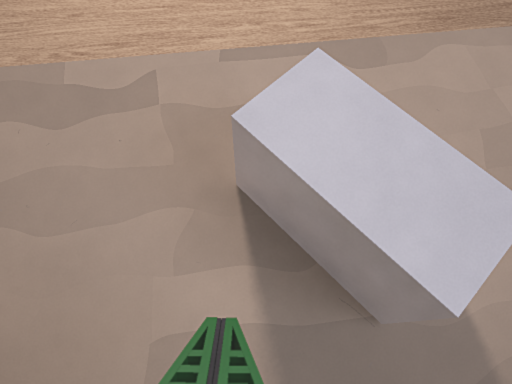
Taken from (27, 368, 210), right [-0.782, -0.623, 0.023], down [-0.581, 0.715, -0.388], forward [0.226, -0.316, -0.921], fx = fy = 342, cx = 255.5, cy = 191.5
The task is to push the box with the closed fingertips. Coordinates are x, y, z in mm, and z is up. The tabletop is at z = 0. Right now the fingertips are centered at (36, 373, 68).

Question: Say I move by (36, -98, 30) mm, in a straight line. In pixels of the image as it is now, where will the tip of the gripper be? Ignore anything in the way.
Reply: (304, 72)

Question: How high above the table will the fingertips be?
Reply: 98 mm

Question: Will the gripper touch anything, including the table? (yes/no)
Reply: no

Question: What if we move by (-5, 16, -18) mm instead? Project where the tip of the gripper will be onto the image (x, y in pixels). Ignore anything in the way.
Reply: (208, 371)

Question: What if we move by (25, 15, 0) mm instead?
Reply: (147, 318)

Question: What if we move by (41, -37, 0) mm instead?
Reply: (206, 196)
